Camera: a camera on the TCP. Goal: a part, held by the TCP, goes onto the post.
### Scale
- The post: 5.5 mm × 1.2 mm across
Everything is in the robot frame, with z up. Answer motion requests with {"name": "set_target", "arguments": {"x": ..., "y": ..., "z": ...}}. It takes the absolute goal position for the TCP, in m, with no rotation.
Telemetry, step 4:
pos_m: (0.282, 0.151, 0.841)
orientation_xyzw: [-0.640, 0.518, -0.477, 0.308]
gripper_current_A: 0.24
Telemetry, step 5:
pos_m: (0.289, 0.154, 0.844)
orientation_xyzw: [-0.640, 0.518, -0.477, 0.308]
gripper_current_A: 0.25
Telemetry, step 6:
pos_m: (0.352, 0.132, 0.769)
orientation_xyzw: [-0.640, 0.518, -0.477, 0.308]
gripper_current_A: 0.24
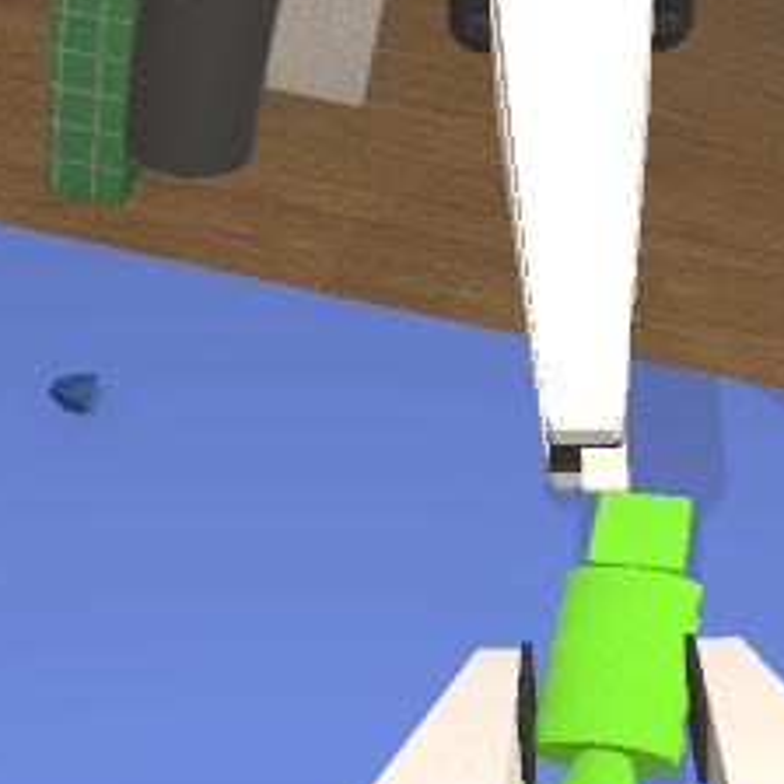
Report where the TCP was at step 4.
(0.282, 0.151, 0.841)
